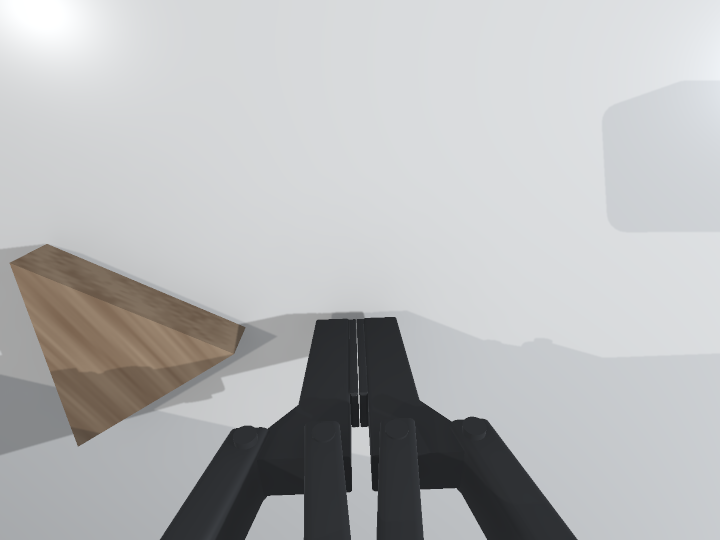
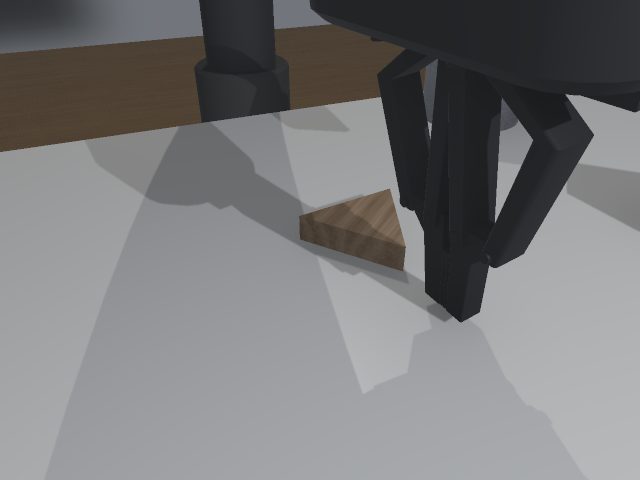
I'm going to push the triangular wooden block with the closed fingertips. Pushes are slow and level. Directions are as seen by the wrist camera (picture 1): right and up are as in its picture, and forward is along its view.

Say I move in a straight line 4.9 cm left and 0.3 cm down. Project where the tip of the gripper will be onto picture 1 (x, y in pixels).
(186, 344)

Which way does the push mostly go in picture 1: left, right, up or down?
left

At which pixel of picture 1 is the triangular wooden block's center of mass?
(122, 345)

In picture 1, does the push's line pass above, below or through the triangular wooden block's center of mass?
Through it

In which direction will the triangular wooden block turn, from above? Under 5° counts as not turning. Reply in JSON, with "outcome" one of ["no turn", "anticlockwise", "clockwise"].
{"outcome": "no turn"}

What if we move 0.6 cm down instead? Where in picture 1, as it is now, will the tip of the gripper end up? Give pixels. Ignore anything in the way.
(356, 353)
